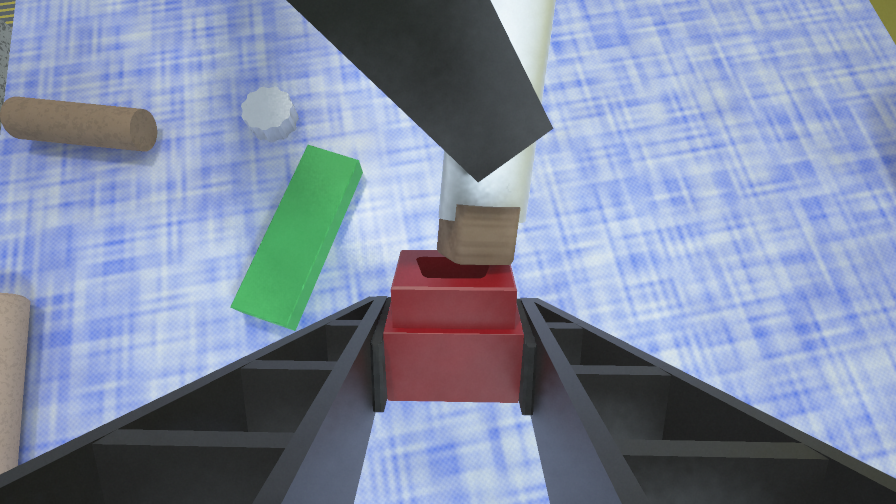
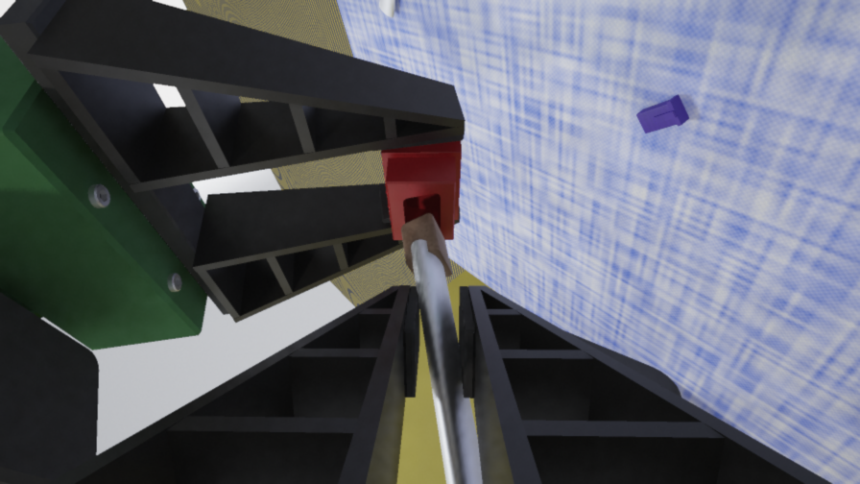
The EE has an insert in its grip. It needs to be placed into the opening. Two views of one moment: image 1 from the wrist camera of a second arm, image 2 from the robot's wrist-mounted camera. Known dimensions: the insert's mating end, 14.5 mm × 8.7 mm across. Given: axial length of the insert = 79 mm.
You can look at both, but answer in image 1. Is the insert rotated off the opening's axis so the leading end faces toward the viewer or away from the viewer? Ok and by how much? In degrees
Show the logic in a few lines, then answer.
If it were straight, the insert would be seen about 64° from end-on
It's seen about 74° from end-on
Its tail end leans 74 - 64 = 10° away from the viewer, so its leading end points toward the viewer
Answer: Toward, 10°

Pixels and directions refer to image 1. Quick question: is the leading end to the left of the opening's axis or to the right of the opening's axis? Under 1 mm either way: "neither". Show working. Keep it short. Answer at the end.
Leading end at x=478, y=258, opening at x=453, y=267
Gap along the axis ≈ 1.9 mm
Pushed straight in, it lands at x=478, y=267
Its miss has a component of 24.1 px to the right
Scale that way ≈ 5.32 px/mm
Offset = 24.1 / 5.32 = 4.5 mm
Answer: Right

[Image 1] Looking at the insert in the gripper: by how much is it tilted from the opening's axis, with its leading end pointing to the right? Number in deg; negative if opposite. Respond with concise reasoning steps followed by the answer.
Leading end at x=478, y=258
30 mm back along its center line: x=497, y=89
If it were straight, that would be at x=483, y=89
The difference has a component of 14.9 px to the right
At about 6.08 px/mm, that's 14.9 / 6.08 = 2.5 mm
Its tail end leans asin(2.5 / 30) = 5° that way, so its leading end points to the left
Answer: -5

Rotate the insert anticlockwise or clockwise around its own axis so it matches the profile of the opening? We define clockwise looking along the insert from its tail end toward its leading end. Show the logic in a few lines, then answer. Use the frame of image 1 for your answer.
Across its leading end, its midline runs from x=443, y=257 to x=512, y=258
Matched to the opening, that would run from x=442, y=254 to x=514, y=261
So it's rolled about 15° anticlockwise
Answer: Clockwise
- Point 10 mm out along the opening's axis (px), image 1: x=454, y=217
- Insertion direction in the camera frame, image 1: [0.00, 0.91, 0.41]
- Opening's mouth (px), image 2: x=422, y=214
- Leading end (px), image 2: x=422, y=231
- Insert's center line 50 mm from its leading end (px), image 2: x=460, y=445
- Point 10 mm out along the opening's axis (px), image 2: x=421, y=246
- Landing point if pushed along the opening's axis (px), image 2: x=422, y=225
